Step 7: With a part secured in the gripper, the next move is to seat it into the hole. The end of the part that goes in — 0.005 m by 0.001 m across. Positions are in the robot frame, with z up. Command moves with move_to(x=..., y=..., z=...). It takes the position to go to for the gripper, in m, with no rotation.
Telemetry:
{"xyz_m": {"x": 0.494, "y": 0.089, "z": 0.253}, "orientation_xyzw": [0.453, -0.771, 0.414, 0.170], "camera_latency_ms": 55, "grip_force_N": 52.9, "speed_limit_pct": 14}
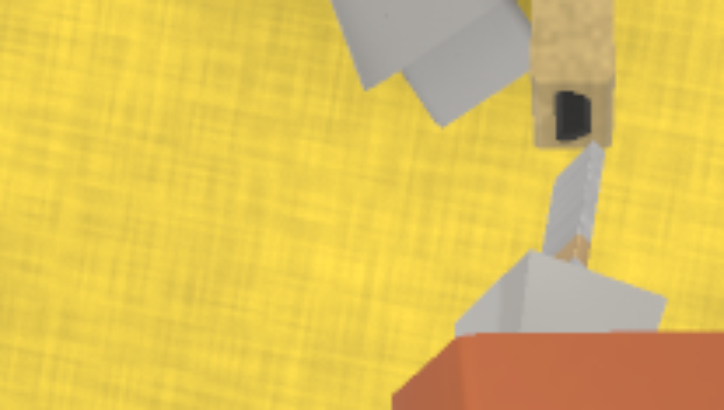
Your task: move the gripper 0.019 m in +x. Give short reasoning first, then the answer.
Now at {"x": 0.494, "y": 0.089, "z": 0.253}
Move by {"x": 0.019, "y": 0.000, "z": 0.000}
x: 0.494 + 0.019 = 0.513
y: 0.089 + 0.000 = 0.089
z: 0.253 + 0.000 = 0.253
=> move_to(x=0.513, y=0.089, z=0.253)
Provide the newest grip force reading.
52.9 N
